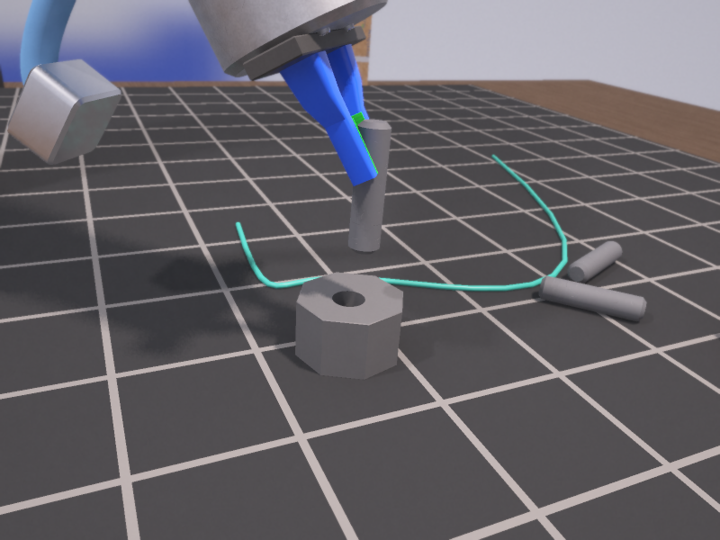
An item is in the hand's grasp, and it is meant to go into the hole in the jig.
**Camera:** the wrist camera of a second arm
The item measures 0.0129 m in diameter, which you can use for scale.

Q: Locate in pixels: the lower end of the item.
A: [363, 250]
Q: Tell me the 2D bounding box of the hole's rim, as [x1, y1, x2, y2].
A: [332, 290, 365, 306]
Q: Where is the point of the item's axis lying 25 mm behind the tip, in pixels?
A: [368, 191]
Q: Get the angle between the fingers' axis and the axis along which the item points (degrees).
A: 30°
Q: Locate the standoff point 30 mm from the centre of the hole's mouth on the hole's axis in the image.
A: [352, 233]
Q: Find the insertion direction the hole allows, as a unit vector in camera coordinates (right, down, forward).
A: [-0.06, 0.90, 0.43]
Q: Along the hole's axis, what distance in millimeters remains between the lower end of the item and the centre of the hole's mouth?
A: 23.1 mm
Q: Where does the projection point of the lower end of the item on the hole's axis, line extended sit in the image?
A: [351, 249]
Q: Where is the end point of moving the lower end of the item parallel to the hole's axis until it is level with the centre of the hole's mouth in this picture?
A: [359, 300]
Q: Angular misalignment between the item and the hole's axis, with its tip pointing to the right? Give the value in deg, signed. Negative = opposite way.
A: -1
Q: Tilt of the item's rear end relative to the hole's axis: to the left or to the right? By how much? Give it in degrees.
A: right, 1°
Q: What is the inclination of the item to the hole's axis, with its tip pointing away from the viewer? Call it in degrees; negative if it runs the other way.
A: -4
